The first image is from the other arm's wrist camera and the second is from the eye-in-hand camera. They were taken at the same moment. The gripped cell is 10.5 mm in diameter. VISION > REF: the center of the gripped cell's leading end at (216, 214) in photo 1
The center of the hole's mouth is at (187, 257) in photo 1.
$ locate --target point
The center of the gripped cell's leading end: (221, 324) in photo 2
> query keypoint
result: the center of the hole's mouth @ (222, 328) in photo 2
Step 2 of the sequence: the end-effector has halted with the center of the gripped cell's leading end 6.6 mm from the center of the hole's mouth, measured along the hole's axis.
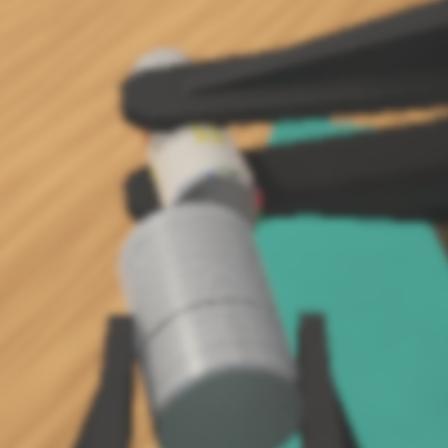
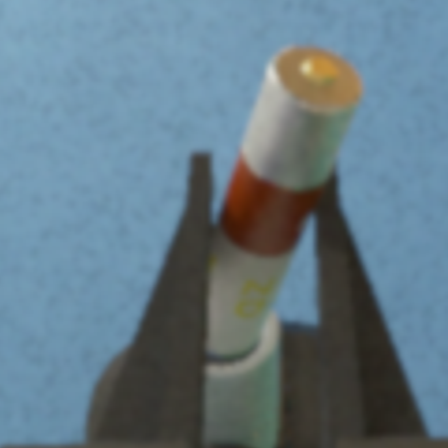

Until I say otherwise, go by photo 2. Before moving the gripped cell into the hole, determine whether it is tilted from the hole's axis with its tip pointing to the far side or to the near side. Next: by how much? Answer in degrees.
far side, 2°
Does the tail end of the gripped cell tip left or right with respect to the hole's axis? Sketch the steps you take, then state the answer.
Tip at (221, 324)
30 mm back along its center line: (283, 164)
If it were straight, that would be at (216, 155)
The difference has a component of 67.0 px right
At about 8.8 px/mm, that's 67.0 / 8.8 = 7.6 mm
Its tail end leans asin(7.6 / 30) = 15° that way, so its tip points left
Final answer: right
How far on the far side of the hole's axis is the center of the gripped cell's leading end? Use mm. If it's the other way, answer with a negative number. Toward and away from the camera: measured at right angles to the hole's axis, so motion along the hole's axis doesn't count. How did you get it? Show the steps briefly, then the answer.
Photo 2: tip at (221, 324), hole at (222, 328)
Photo 1: tip at (216, 214), hole at (187, 257)
Let g be the gap along the axis, d the offset away from photo 2's camera, and s the offset to the right in photo 2
s ≈ -0.1 mm
In photo 2 it looks 0.6 mm out along the axis: 0.62 g + 0.79 d = 0.6
In photo 1 it looks 4.4 mm across the axis (right is positive): -0.97 d - 0.24 s = 4.4
Solving: g = 6.7 mm, d = -4.5 mm
Final answer: -4.5
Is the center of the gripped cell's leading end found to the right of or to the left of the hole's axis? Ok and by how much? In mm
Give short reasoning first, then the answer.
Tip at (221, 324), hole at (222, 328)
Gap along the axis ≈ 6.6 mm
Pushed straight in, it lands at (222, 356)
Its miss has a component of 1.1 px left
Scale that way ≈ 7.55 px/mm
Offset = 1.1 / 7.55 = 0.1 mm
Final answer: left, 0.1 mm
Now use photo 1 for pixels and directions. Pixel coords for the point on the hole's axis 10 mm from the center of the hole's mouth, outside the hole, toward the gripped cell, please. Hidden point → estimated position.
(172, 200)
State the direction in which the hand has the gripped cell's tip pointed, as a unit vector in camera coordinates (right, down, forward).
[0.25, 0.34, -0.91]
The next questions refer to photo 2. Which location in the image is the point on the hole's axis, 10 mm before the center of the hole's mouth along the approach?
(221, 279)
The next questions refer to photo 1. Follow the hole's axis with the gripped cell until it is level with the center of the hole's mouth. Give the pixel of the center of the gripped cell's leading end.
(228, 252)
